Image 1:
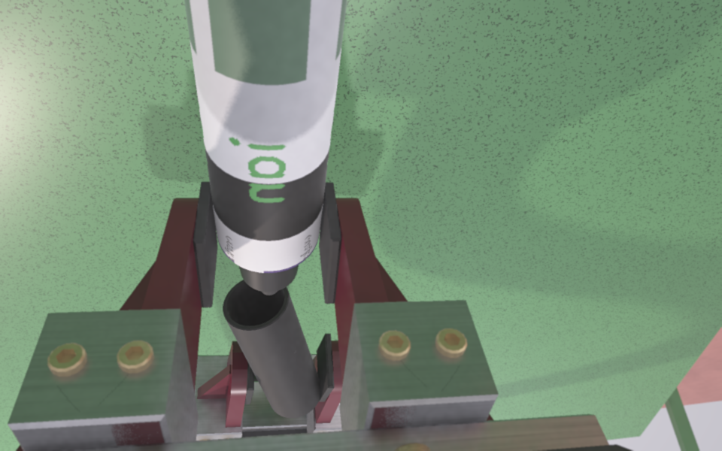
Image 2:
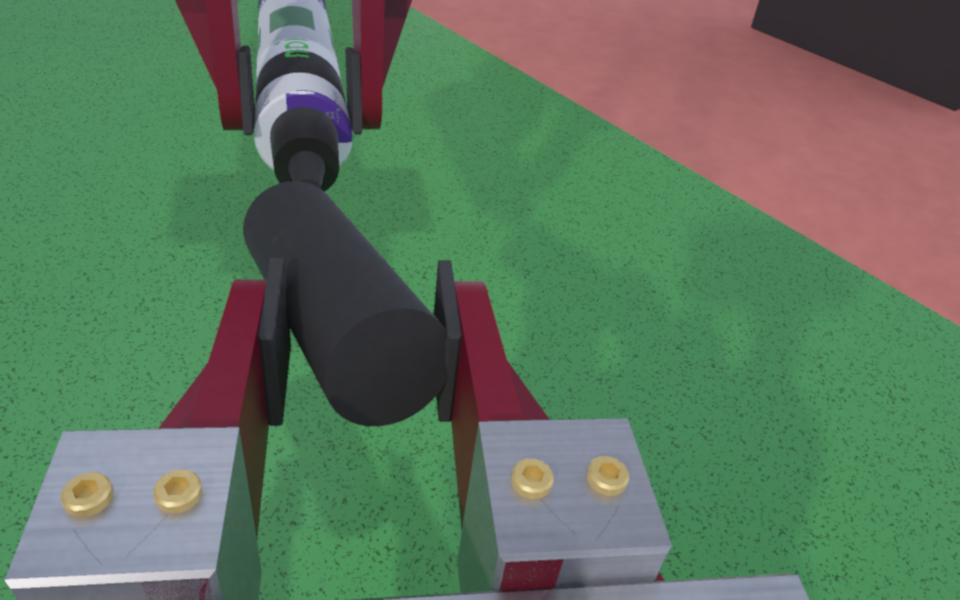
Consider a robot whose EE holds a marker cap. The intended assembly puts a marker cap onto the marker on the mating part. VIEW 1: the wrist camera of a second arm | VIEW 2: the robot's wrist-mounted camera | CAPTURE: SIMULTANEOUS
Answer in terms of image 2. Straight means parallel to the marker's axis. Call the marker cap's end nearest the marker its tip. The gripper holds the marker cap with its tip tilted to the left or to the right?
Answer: The tip is tilted to the left.

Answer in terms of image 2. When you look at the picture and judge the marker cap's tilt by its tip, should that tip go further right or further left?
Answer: The tip should go further right.

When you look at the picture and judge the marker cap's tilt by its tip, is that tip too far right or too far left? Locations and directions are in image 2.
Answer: The tip is too far left.

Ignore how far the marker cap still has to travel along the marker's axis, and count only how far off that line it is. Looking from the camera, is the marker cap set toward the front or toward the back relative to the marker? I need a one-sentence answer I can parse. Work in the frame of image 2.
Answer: It is set toward the back.

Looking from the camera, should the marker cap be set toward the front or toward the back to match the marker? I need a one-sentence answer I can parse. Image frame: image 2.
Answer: It should be set toward the front.

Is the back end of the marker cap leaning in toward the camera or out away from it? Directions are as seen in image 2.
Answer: toward

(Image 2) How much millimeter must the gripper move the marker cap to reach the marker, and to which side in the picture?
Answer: 4 mm to the right

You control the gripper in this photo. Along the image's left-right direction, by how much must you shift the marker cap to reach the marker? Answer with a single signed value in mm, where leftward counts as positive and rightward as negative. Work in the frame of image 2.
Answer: -4 mm

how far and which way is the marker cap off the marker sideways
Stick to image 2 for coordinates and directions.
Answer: 4 mm left
